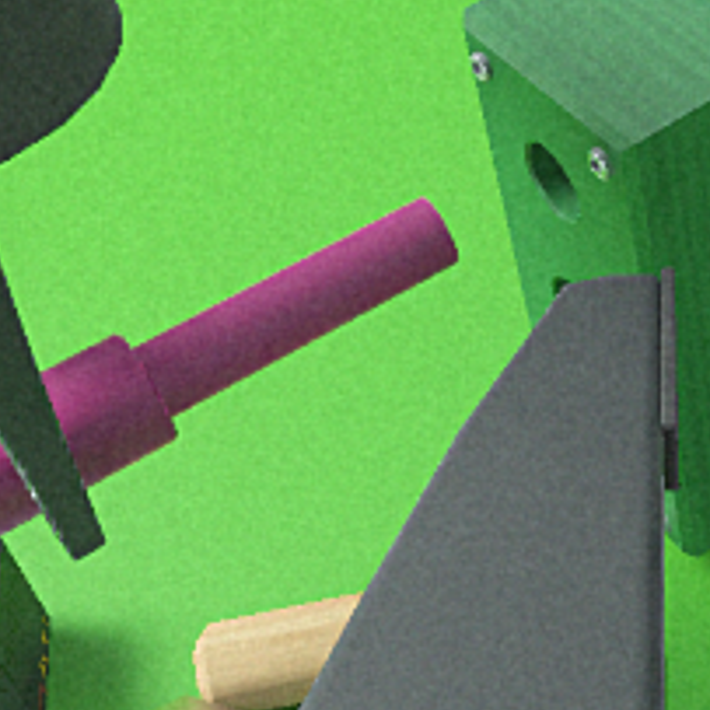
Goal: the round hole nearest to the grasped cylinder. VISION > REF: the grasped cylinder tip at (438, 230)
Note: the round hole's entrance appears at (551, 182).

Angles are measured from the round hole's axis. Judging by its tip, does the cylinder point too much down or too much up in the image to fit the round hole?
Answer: down

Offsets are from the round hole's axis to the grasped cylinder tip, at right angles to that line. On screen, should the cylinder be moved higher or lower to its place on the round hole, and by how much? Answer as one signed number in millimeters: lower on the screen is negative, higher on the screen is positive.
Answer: -2.0 mm

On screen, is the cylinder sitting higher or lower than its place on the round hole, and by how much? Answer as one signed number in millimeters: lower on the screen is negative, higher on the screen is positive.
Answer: +2.0 mm

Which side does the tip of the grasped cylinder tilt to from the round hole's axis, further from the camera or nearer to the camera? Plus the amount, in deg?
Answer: Nearer, 2.2°

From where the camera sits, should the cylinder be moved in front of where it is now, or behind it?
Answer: in front

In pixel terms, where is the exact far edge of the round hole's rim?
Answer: (538, 189)

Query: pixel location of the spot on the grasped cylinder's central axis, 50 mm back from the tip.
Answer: (89, 416)

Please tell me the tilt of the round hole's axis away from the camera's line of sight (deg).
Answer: 69.4°

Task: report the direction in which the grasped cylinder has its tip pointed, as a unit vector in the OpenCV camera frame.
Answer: [0.80, -0.47, 0.37]

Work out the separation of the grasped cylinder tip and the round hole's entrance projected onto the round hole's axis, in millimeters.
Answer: 14.5 mm

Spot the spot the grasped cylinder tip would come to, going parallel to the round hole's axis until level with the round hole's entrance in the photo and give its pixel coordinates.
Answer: (527, 179)

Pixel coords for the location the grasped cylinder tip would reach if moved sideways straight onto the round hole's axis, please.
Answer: (461, 234)

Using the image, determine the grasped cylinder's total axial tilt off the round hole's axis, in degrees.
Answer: 3.0°
